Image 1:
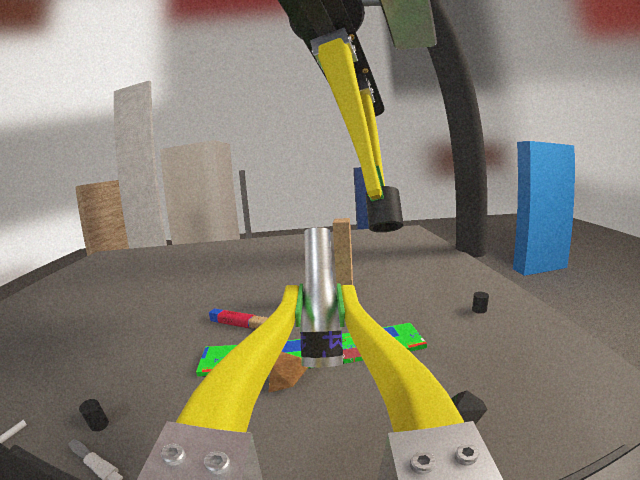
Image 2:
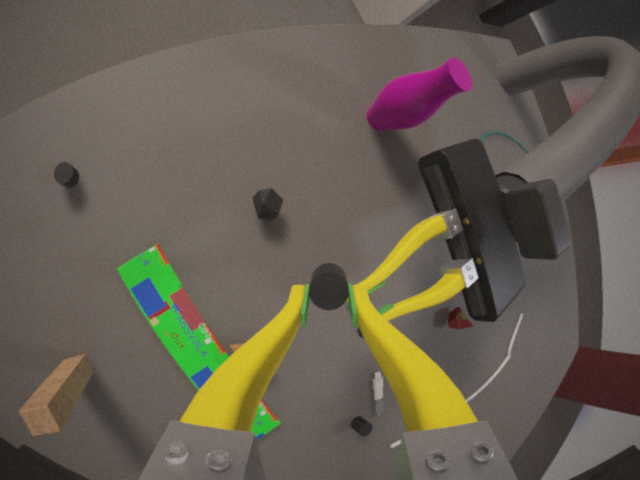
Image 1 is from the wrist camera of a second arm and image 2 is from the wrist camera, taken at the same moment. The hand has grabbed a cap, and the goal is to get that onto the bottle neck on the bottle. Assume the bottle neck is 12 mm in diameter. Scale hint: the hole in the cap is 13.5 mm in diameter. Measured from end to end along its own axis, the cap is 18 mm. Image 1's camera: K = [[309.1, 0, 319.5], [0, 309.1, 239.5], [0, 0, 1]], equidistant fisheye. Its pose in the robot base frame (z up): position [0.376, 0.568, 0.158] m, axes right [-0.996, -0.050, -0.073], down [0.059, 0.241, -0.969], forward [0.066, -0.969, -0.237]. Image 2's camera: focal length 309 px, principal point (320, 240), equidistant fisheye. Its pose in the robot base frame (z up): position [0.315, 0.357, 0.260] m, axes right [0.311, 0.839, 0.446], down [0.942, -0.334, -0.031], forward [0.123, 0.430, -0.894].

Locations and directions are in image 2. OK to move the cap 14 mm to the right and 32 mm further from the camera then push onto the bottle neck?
Yes. It's already straight, so go ahead.
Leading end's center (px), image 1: (386, 227)
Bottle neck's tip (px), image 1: (317, 231)
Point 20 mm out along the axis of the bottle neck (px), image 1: (315, 191)
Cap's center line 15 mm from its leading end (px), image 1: (383, 199)
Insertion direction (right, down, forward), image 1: [0.04, 0.96, -0.27]
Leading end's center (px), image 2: (328, 280)
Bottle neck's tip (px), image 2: (366, 330)
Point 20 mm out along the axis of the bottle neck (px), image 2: (371, 348)
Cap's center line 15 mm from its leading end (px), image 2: (328, 289)
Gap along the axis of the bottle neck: 3 mm
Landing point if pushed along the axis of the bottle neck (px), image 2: (328, 278)
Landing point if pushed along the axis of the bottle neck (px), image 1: (386, 233)

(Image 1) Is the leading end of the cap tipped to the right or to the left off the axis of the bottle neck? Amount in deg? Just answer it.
0 deg
